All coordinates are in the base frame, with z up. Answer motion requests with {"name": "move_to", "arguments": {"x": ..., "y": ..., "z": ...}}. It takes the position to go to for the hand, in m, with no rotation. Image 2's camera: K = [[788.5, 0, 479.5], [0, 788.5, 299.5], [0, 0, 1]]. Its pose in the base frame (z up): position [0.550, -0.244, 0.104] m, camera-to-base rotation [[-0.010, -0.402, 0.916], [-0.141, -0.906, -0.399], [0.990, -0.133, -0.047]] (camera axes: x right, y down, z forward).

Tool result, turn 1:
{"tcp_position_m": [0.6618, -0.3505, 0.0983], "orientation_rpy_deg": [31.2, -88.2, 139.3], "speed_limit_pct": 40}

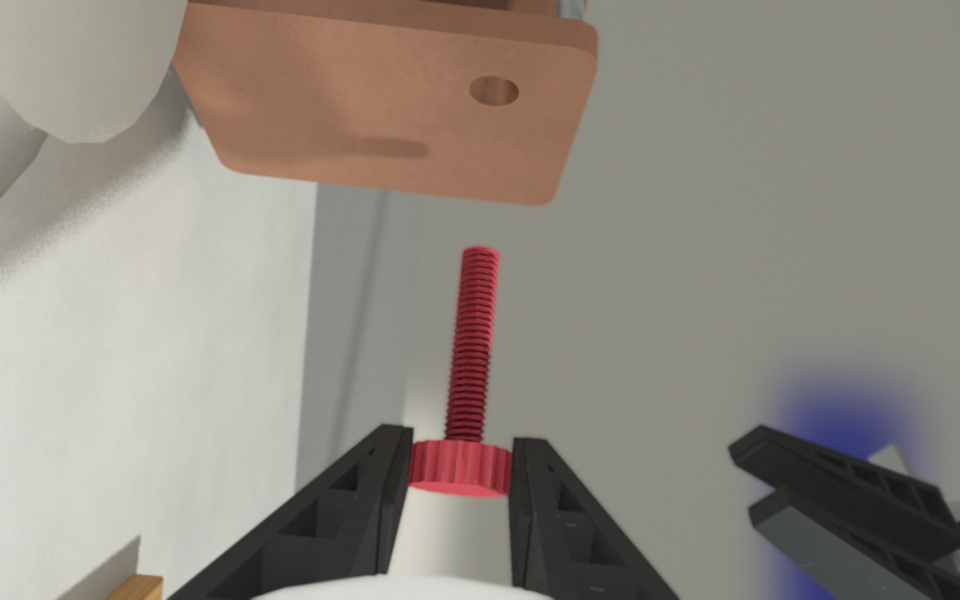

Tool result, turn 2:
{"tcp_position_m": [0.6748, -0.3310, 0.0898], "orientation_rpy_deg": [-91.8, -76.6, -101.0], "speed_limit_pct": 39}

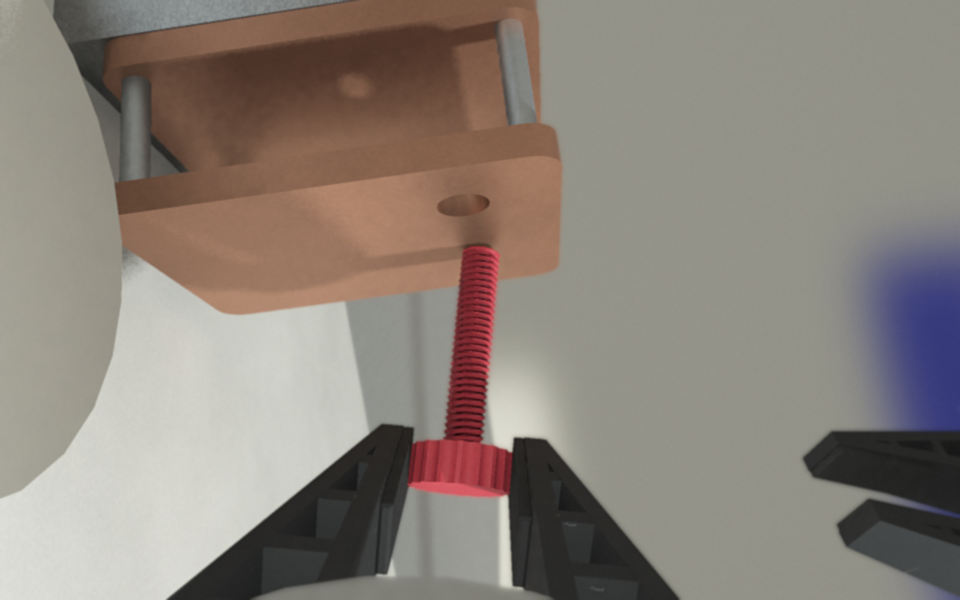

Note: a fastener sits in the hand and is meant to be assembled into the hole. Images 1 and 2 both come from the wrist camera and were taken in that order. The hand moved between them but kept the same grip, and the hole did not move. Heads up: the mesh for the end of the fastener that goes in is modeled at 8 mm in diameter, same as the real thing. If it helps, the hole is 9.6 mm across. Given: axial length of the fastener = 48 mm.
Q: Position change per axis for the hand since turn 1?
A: [0.0130, 0.0195, -0.0085]
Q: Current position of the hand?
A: [0.6748, -0.3310, 0.0898]
